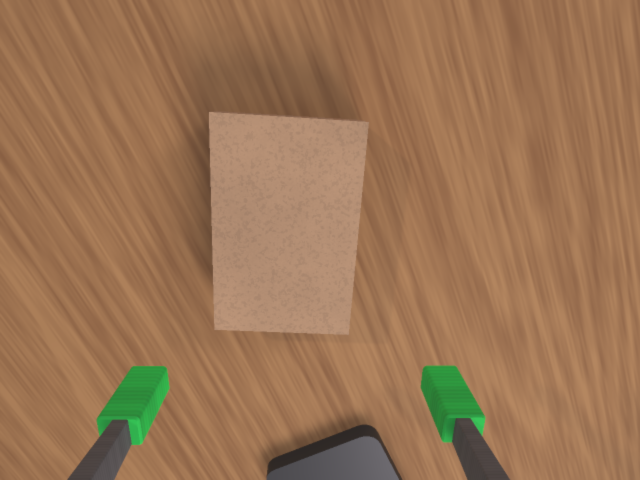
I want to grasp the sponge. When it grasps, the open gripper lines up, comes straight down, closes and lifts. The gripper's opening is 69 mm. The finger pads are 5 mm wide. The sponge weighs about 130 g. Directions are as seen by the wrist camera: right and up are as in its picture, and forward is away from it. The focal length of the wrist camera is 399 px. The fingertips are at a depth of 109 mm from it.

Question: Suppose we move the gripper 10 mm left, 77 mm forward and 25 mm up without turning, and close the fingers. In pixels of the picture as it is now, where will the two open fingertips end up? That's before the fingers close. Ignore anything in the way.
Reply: (210, 267) and (358, 268)

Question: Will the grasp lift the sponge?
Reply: Yes

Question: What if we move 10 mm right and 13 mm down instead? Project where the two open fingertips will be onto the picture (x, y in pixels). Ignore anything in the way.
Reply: (205, 423) and (456, 422)
